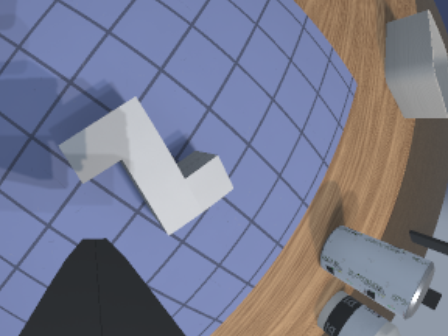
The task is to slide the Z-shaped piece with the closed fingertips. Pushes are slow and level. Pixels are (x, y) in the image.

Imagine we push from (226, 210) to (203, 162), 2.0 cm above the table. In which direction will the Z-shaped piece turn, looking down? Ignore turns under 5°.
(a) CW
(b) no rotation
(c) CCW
c
